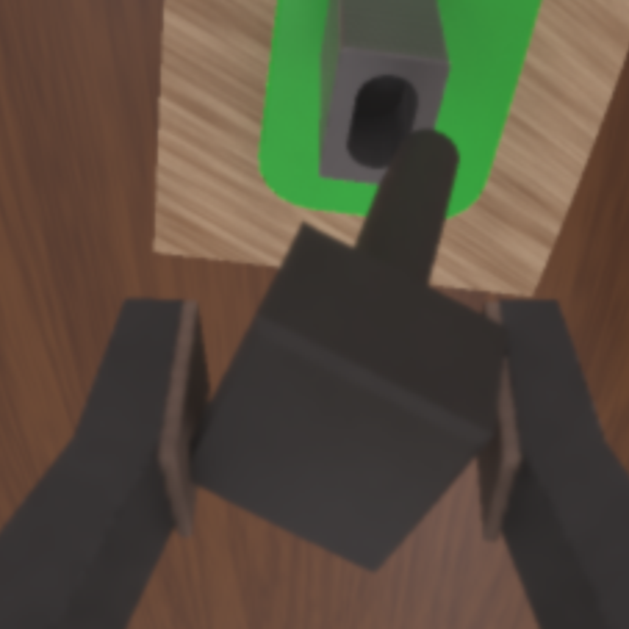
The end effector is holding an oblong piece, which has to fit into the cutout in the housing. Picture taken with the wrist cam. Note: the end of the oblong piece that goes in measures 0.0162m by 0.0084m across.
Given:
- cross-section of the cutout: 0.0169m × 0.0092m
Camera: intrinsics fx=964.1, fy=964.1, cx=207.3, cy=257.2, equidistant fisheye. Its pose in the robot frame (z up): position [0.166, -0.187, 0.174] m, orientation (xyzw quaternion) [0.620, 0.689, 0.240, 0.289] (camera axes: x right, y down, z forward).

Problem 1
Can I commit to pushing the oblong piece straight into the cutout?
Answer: No. Swing the oblong piece's back end 11° right and 13° farther from the camera, pivoting on its tip. Roll it 14° counterclockwise, as seen from its back end. Shift the oblong piece 4 mm left and 1 mm closer to the camera. Then guide it straight in.
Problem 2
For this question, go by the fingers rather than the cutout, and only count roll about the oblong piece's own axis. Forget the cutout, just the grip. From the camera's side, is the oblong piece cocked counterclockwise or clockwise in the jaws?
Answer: clockwise
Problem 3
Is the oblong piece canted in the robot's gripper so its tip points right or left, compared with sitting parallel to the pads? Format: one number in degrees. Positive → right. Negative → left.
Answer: 12
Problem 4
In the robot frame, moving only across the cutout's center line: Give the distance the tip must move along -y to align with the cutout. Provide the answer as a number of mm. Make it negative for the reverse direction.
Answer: 4
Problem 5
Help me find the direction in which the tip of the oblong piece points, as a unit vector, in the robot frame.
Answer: [0.16, 0.24, -0.96]
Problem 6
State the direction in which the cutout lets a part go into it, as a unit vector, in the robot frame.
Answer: [0.00, 0.00, -1.00]
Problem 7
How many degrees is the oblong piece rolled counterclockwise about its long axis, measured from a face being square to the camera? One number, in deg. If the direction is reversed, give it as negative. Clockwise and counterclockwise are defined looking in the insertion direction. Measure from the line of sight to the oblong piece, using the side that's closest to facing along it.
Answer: -10
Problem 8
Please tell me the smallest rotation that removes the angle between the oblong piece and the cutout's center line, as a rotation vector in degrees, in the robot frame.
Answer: [-14, 9, 0]
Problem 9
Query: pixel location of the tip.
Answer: (416, 179)
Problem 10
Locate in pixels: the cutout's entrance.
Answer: (382, 123)
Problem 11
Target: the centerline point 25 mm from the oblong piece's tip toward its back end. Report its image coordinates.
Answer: (384, 276)
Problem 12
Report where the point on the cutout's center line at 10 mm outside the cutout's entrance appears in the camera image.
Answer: (384, 165)
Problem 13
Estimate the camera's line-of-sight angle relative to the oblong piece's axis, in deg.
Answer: 28
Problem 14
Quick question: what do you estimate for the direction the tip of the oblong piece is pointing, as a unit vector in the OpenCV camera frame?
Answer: [0.33, -0.51, 0.79]
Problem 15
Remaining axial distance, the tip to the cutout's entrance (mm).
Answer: 12 mm
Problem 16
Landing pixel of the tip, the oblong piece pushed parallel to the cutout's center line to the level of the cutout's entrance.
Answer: (411, 128)
